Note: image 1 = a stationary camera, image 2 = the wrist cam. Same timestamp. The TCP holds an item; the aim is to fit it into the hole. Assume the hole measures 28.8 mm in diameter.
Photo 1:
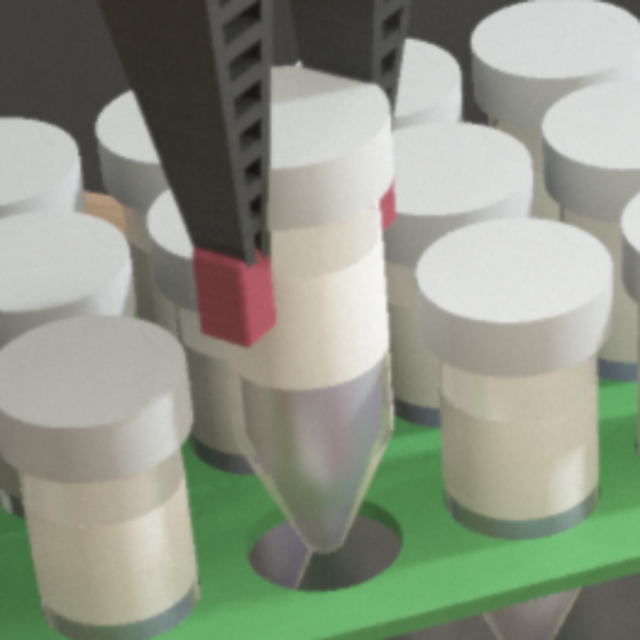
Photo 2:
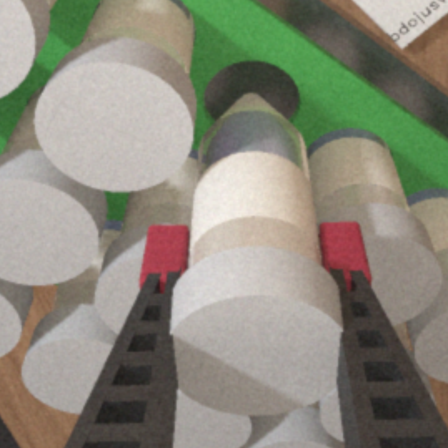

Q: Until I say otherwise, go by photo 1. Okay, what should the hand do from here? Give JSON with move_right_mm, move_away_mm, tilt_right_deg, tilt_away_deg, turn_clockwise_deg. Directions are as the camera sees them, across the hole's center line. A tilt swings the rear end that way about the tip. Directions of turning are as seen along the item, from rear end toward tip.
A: {"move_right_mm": -0.1, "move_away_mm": -0.2, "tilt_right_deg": 0, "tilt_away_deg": 0, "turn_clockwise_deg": 0}
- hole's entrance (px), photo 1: x=323, y=542
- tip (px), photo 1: x=324, y=541
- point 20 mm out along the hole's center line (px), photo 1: x=315, y=452
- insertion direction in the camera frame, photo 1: [0.07, 0.77, 0.63]
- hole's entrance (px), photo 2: x=251, y=102
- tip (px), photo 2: x=250, y=103
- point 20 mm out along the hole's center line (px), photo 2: x=252, y=142
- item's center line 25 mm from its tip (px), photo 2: x=252, y=154
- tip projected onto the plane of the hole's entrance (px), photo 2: x=250, y=102
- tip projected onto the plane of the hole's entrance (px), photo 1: x=324, y=542
